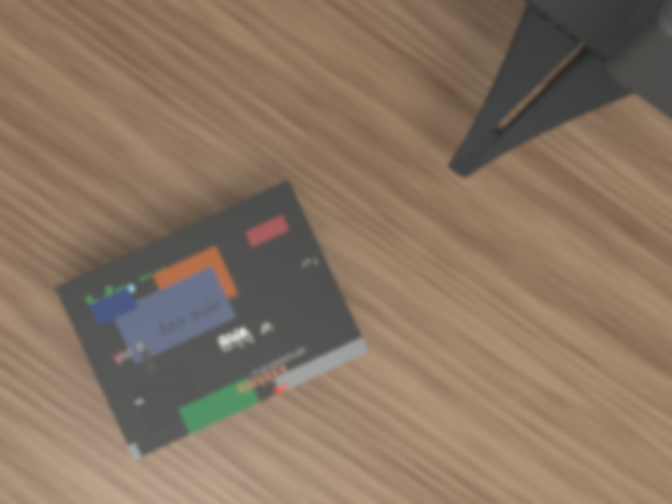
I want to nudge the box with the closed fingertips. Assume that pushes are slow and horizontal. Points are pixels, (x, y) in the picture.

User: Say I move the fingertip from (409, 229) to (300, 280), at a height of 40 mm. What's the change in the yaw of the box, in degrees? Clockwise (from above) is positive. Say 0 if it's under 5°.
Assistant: 0

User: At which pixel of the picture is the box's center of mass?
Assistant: (208, 321)
